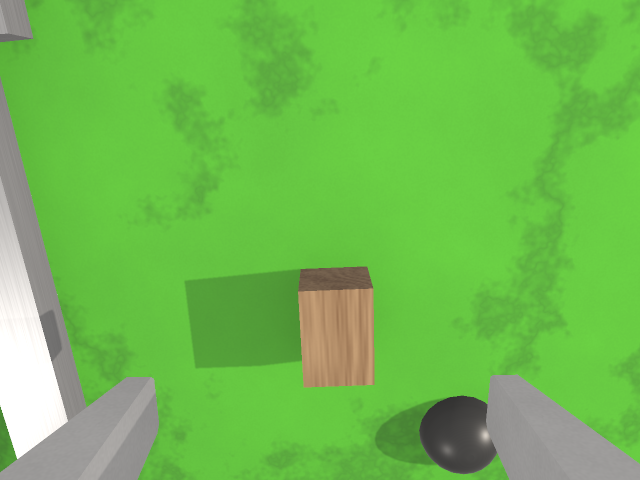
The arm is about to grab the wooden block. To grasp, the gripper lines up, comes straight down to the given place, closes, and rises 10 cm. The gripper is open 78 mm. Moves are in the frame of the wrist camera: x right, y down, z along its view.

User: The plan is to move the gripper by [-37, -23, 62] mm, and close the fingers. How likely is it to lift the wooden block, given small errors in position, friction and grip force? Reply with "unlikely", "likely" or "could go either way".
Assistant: unlikely

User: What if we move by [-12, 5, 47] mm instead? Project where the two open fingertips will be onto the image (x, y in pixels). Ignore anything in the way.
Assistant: [166, 370] and [403, 368]

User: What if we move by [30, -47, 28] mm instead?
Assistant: [292, 210] and [560, 208]

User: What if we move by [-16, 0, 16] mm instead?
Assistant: [117, 382] and [409, 380]

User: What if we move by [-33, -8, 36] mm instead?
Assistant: [88, 335] and [342, 334]

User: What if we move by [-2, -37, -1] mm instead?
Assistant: [145, 243] and [479, 240]

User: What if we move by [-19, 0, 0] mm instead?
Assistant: [76, 401] and [408, 399]
